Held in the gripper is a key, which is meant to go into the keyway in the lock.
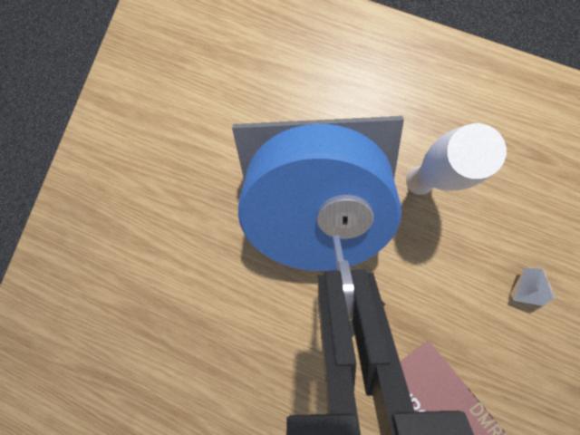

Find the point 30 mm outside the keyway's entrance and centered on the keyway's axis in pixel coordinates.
(348, 264)
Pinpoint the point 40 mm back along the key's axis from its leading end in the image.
(346, 300)
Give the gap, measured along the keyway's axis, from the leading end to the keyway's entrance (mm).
19 mm
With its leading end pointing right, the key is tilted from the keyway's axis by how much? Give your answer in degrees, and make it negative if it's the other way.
-5
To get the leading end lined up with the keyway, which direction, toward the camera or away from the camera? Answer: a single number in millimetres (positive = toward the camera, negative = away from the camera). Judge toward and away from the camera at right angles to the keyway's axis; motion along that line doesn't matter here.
-8
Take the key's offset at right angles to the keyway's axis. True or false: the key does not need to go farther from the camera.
False
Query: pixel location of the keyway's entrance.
(345, 220)
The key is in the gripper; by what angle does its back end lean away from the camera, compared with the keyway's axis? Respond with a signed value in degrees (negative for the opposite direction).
-10
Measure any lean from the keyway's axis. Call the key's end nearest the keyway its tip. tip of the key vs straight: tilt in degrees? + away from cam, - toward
+10°
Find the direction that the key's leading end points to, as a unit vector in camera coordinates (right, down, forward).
[0.00, -0.56, 0.83]
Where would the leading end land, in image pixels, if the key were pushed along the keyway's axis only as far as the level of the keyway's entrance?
(334, 210)
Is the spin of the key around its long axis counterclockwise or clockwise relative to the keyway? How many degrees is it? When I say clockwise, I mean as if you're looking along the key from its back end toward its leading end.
Can't tell exactly from this view: probably between 20° clockwise and 9° counterclockwise. A closer look or another angle would help.
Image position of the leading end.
(335, 237)
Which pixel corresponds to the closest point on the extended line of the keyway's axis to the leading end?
(347, 247)
